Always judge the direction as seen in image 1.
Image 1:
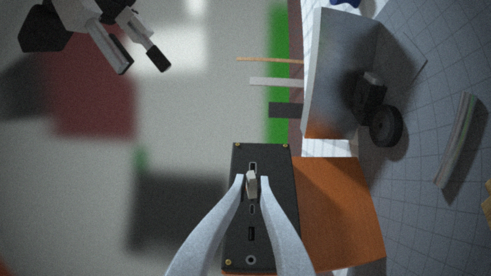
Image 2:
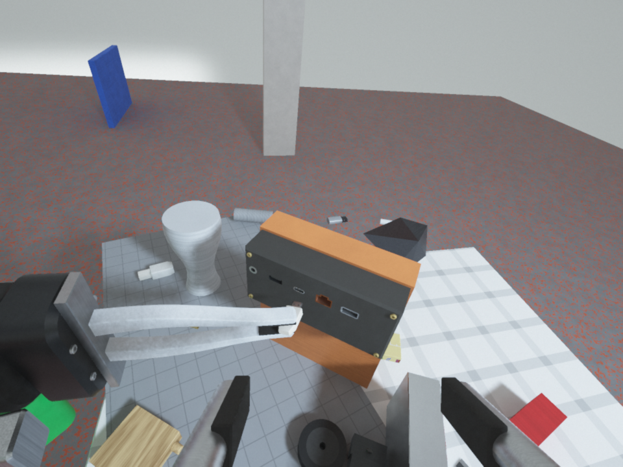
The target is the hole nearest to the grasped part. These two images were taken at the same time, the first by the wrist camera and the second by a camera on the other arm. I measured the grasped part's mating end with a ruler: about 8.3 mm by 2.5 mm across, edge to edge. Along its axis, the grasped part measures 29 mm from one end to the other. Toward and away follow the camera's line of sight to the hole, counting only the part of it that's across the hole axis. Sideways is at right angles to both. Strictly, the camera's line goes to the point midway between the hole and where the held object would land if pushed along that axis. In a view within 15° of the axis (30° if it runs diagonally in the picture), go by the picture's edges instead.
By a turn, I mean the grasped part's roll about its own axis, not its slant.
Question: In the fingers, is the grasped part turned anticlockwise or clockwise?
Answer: anticlockwise
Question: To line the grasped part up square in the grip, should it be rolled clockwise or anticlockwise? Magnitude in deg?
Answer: 14.0° clockwise
